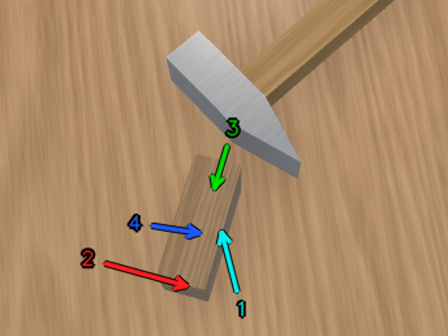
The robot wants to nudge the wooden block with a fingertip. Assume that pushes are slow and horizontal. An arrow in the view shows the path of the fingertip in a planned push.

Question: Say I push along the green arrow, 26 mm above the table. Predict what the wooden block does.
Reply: It slides along with almost no turn.
